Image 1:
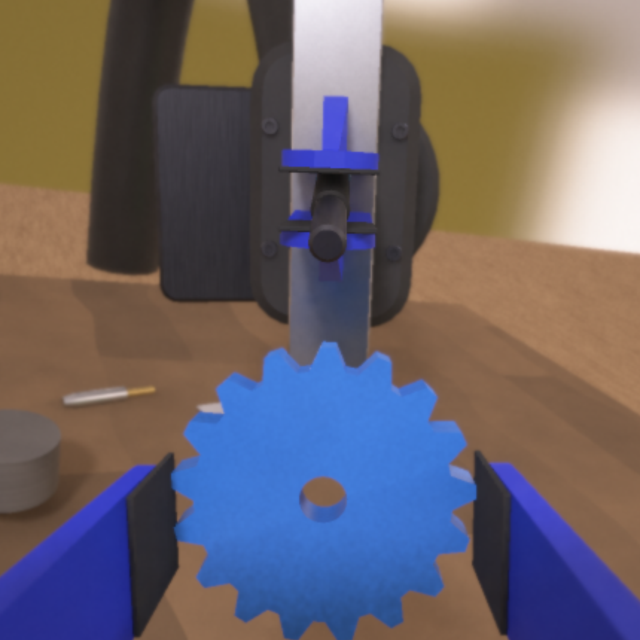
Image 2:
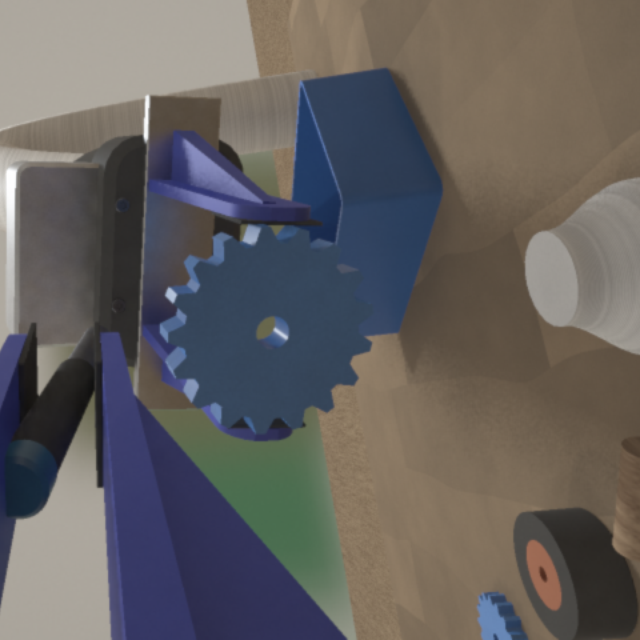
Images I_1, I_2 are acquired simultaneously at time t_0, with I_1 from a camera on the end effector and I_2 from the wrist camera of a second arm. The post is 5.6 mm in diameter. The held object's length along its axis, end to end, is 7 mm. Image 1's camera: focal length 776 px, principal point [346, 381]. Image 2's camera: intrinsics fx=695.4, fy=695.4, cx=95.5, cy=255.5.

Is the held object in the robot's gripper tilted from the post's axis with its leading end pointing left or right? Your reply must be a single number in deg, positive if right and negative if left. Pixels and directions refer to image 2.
+15
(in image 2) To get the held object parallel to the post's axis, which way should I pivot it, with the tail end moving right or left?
right
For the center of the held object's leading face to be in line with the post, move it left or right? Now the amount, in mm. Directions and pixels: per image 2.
left, 34 mm
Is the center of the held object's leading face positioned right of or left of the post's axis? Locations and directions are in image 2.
right
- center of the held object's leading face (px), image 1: [324, 485]
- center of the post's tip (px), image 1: [327, 244]
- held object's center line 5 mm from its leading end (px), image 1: [323, 495]
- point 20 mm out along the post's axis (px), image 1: [323, 285]
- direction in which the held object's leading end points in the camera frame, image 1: [0.00, -0.15, 0.99]
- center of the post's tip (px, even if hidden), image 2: [98, 338]
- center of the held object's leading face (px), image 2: [272, 332]
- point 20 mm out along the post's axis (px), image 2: [111, 314]
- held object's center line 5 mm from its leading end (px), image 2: [263, 326]
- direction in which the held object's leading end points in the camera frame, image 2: [0.12, 0.16, -0.98]
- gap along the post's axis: 11 mm
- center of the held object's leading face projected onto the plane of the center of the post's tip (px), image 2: [278, 347]
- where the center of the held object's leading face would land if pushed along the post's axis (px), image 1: [326, 450]
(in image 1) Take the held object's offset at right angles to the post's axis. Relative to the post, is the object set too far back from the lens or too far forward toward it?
Too far back from the lens, 34 mm.
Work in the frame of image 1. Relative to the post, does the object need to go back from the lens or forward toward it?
Forward toward the lens, 34 mm.
